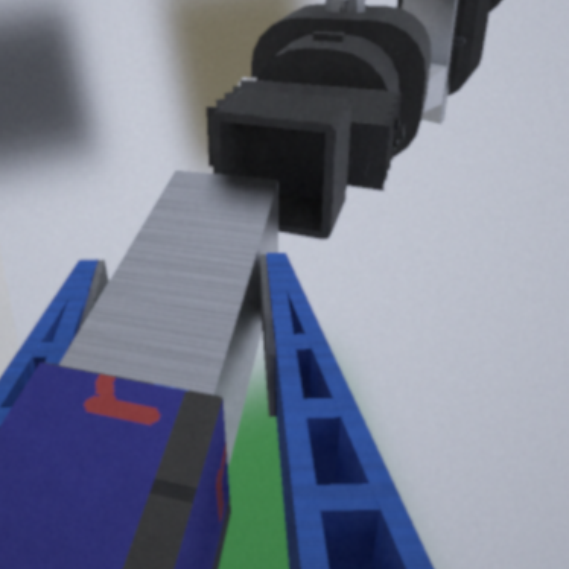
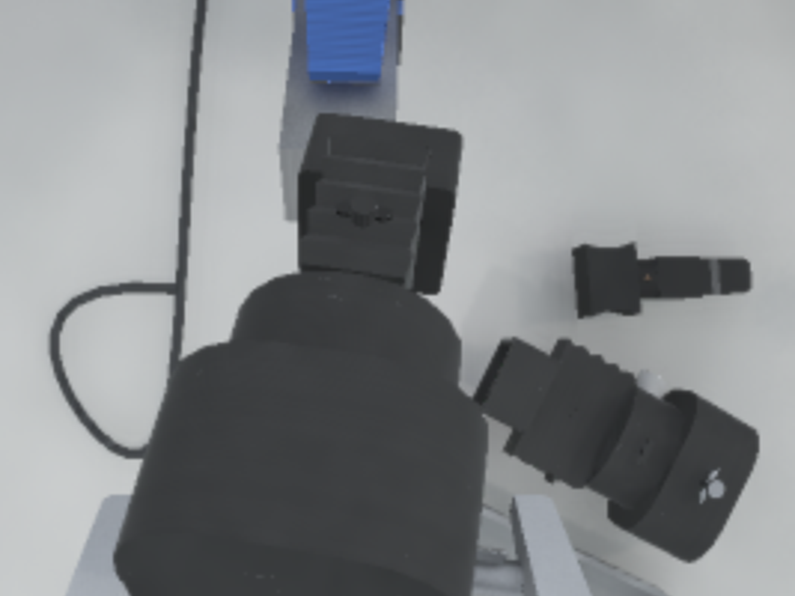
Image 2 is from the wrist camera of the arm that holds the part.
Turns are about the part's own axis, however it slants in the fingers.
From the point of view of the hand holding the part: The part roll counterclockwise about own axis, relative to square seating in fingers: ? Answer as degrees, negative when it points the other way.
0
